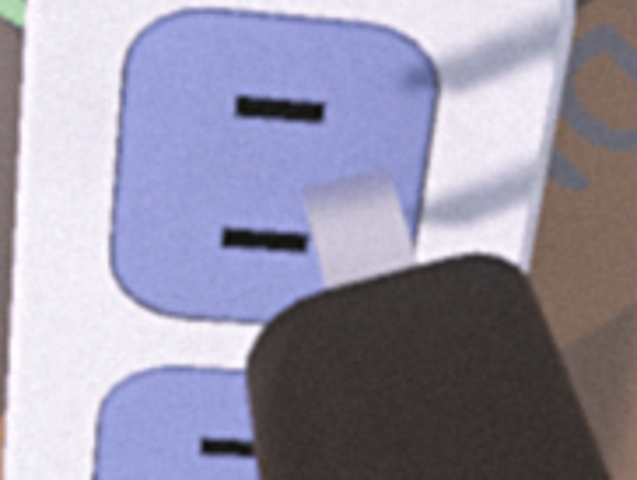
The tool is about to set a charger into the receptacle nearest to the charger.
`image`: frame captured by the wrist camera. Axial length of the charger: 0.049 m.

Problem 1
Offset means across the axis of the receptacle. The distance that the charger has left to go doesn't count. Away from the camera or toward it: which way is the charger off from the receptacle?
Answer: away
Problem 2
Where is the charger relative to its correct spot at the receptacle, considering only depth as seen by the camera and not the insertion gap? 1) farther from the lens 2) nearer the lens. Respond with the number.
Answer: 1
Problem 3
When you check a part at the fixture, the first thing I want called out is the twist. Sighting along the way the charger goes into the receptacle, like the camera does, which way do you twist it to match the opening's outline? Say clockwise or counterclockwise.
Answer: clockwise
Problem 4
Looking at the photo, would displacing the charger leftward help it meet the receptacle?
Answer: Yes
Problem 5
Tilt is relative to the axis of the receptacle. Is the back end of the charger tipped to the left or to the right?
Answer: right
